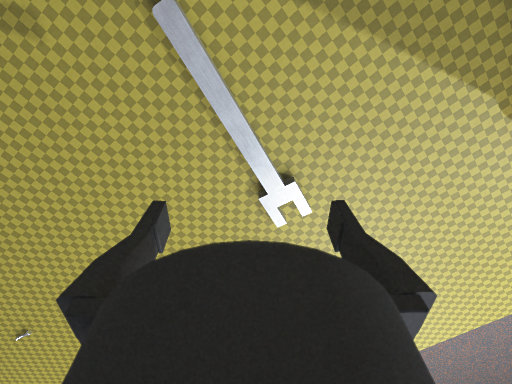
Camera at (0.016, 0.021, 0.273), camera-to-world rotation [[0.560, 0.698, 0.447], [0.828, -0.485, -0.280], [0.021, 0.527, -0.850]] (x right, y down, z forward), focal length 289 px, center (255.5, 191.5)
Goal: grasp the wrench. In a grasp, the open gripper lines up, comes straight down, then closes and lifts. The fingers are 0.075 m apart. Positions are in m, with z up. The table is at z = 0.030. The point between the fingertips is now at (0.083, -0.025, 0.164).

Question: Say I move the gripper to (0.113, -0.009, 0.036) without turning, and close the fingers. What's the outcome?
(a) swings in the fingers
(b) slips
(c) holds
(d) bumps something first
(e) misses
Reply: d

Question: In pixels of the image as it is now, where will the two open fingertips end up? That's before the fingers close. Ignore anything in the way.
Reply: (240, 143) and (326, 143)

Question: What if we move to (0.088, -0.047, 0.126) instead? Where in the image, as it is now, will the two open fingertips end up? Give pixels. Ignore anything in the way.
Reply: (162, 201) and (285, 201)

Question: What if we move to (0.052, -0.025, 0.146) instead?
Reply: (132, 148) and (290, 148)
